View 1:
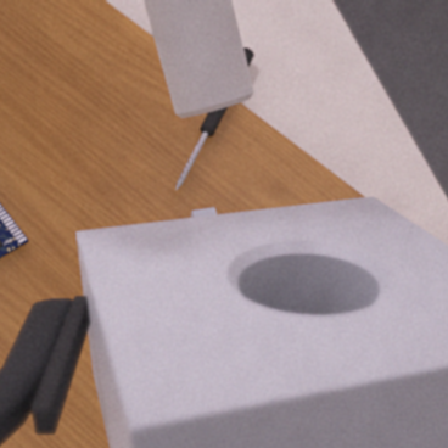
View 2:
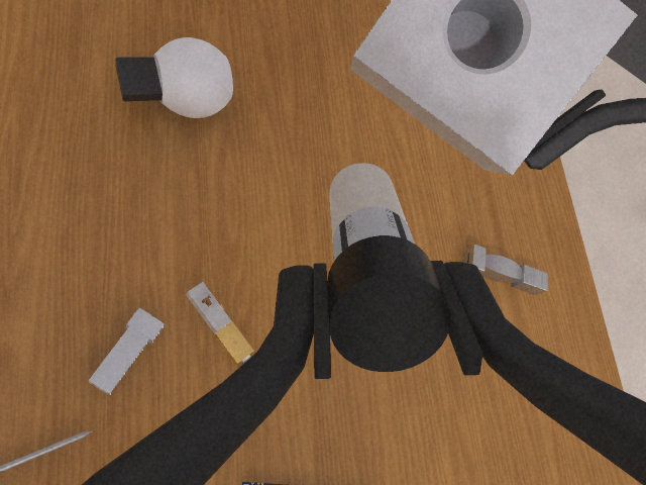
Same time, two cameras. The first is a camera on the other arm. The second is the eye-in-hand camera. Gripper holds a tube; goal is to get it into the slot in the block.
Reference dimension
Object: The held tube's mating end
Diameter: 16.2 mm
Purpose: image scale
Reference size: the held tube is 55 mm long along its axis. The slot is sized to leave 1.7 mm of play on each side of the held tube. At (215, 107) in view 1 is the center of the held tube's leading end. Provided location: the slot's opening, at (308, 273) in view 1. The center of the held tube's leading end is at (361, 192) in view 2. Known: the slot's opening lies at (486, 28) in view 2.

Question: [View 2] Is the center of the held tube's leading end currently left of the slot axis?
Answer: Yes

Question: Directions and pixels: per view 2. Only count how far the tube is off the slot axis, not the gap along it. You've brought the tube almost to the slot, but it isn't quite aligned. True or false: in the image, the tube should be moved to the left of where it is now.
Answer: False

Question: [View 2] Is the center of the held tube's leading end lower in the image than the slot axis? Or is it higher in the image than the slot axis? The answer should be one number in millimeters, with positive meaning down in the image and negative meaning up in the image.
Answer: 41

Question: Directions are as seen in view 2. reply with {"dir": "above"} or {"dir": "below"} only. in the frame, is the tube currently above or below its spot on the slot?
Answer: {"dir": "below"}

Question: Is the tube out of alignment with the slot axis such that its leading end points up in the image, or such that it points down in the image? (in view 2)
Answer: Up

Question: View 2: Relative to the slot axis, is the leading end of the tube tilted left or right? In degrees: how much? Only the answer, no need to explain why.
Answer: 2° left

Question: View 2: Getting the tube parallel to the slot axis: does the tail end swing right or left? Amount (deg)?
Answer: 2° left
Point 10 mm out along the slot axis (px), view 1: (313, 205)
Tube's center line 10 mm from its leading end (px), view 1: (202, 56)
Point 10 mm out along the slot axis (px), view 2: (498, 19)
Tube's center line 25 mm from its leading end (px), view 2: (371, 237)
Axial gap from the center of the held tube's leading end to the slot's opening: 12 mm
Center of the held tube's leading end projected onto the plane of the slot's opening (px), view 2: (359, 188)
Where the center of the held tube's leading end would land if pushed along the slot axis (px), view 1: (216, 164)

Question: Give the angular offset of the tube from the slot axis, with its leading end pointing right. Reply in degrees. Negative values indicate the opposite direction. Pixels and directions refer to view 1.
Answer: 15
